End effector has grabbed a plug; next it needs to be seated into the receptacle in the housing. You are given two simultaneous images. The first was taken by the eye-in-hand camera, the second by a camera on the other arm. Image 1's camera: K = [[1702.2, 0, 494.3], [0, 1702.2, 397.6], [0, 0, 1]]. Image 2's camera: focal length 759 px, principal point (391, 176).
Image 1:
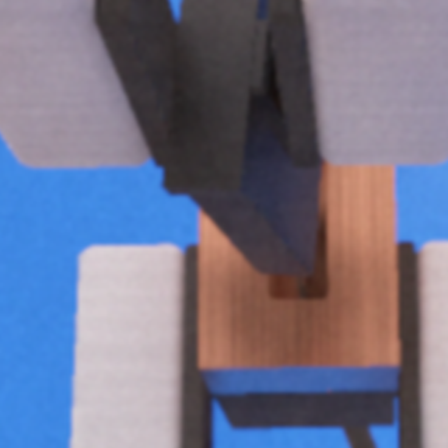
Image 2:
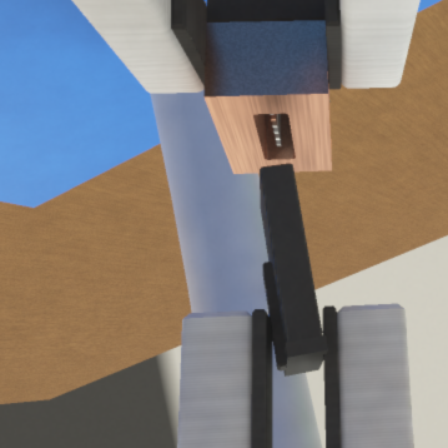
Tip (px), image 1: (293, 173)
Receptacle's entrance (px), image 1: (297, 200)
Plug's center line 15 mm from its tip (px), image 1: (255, 115)
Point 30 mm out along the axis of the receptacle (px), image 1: (277, 81)
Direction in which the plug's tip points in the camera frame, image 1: [0.08, 0.17, 0.98]
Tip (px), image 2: (275, 186)
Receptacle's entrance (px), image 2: (275, 138)
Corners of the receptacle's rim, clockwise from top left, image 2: (252, 114), (288, 113), (295, 159), (264, 160)
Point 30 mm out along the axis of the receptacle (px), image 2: (276, 324)
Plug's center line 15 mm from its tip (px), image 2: (290, 277)
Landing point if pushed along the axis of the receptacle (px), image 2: (275, 138)
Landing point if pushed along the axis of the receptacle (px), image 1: (298, 201)

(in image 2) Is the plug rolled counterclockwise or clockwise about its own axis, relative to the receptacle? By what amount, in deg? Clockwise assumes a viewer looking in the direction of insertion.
6° clockwise

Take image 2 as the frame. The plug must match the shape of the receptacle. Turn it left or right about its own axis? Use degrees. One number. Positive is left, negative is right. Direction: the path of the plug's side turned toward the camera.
6

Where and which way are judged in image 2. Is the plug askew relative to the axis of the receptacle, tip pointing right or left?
Left

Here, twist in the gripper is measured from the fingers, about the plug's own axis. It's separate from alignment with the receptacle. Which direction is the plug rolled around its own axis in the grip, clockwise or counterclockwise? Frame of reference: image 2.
Clockwise

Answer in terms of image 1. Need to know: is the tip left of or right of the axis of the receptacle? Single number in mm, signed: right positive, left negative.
0.1

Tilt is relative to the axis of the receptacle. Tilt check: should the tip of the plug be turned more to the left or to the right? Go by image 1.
left
